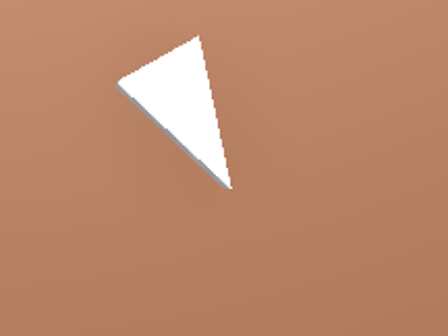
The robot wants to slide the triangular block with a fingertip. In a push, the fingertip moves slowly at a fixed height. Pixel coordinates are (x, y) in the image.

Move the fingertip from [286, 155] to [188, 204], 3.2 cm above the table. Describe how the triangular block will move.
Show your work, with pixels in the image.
In the image, it goes mostly left.
The center of mass is at [180, 104].
The push's line passes below the center of mass.
Pushing left, below the center of mass, turns it clockwise.
Answer: It slides, and turns clockwise by about 25° (seen from above).
